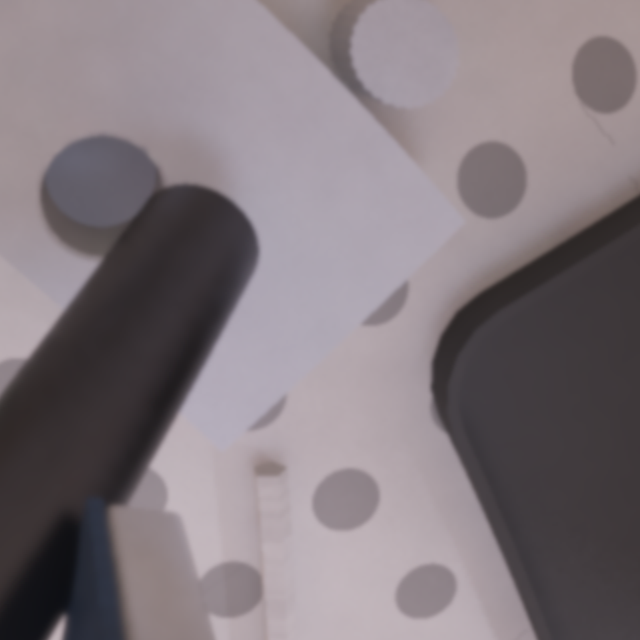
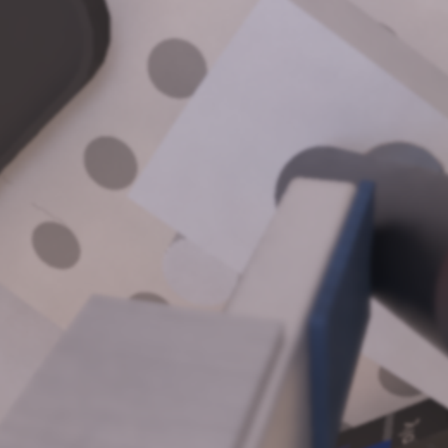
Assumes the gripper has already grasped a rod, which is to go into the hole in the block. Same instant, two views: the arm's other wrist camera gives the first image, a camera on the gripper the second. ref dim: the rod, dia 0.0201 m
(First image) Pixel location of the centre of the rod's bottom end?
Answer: (197, 241)

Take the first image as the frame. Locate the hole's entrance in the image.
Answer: (102, 197)

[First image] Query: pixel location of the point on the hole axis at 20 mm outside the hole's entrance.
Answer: (105, 225)

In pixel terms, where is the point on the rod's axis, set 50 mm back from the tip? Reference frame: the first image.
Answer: (64, 448)

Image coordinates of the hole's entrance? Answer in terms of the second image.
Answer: (399, 187)

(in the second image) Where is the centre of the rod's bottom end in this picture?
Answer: (322, 194)

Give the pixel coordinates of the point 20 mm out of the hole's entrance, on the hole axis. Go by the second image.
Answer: (392, 233)

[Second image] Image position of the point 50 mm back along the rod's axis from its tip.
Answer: (398, 232)

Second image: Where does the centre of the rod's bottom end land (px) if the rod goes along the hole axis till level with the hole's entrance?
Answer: (330, 172)

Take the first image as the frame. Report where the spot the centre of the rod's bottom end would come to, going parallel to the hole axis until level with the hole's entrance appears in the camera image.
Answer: (190, 225)

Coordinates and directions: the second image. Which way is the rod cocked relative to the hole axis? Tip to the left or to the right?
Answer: left

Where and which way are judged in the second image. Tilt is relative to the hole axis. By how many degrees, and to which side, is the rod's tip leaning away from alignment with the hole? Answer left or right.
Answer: 16.6 degrees, left

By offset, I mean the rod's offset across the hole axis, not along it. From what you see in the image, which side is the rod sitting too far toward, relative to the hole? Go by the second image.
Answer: The left

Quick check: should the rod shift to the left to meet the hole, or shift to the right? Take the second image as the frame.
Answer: It should shift to the right.

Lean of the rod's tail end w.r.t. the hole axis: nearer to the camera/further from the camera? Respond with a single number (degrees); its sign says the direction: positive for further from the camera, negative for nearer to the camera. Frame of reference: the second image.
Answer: -25.0

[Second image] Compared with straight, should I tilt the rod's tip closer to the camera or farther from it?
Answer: Closer to the camera.

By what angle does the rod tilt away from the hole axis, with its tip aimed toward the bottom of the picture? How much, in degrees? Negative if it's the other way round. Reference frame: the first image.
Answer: -18.7
